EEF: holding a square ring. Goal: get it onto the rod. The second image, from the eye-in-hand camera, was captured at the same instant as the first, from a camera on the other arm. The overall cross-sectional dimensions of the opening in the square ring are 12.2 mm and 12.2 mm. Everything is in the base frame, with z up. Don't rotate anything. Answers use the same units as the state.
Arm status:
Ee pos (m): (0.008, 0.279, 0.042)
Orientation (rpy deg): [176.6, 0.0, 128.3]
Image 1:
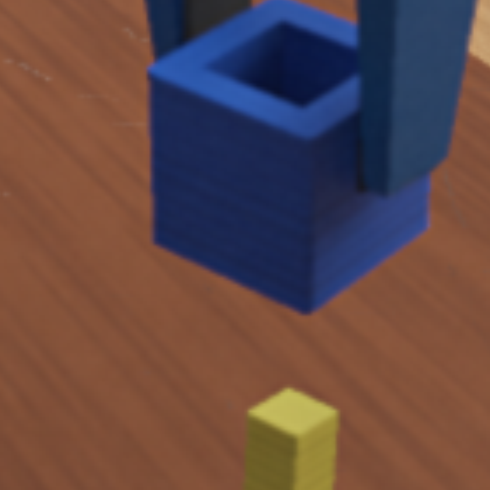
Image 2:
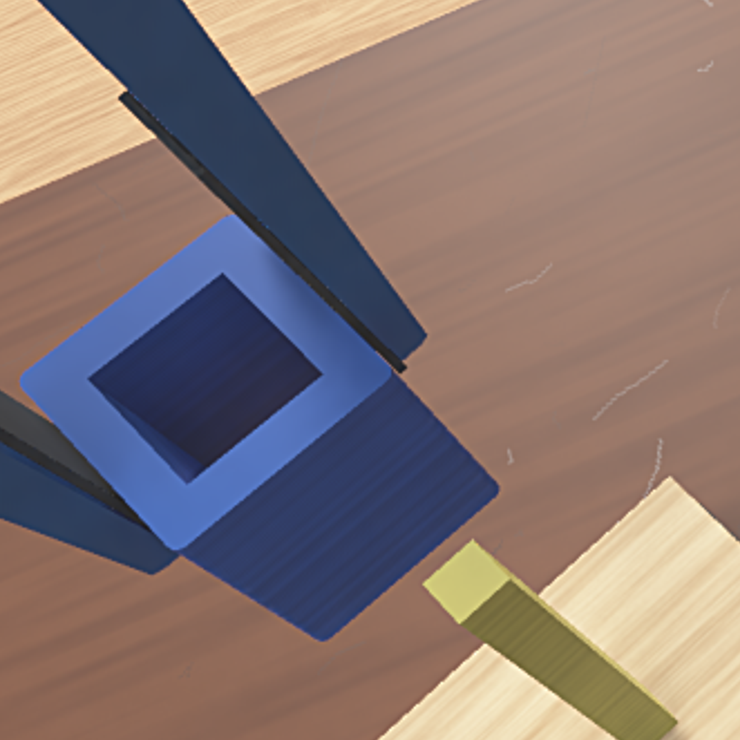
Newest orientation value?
[176.6, 0.0, 128.3]
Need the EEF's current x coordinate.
0.008 m
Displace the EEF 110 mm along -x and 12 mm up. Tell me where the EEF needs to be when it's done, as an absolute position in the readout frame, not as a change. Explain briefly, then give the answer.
Now at (0.008, 0.279, 0.042)
Move by (-0.110, 0.000, 0.012)
x: 0.008 - 0.110 = -0.102
y: 0.279 + 0.000 = 0.279
z: 0.042 + 0.012 = 0.054
=> (-0.102, 0.279, 0.054)
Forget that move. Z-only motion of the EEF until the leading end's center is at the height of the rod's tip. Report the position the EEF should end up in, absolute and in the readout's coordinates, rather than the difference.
(0.008, 0.279, 0.022)
